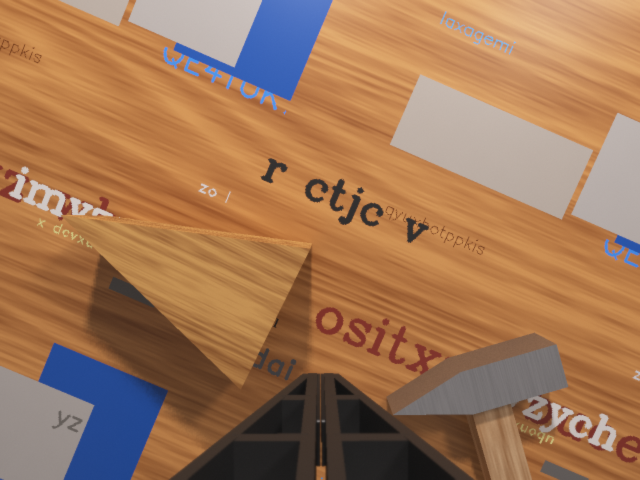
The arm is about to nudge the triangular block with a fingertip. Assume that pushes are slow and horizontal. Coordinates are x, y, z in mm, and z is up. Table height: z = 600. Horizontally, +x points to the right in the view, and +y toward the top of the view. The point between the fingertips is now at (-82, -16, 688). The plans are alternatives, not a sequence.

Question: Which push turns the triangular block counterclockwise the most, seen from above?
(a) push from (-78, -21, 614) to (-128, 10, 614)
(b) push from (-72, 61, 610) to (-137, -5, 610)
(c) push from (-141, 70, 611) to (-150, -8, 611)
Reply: (c)

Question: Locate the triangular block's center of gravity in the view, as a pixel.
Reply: (215, 278)

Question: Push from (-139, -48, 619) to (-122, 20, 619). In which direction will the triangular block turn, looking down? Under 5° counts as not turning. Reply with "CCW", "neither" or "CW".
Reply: CCW

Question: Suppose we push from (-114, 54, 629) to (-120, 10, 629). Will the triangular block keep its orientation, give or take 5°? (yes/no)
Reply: no

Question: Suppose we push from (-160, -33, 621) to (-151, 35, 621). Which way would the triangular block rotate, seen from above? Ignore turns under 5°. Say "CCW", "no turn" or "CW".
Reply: CW

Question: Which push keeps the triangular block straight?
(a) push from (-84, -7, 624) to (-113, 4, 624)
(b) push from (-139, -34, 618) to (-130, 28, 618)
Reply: (a)
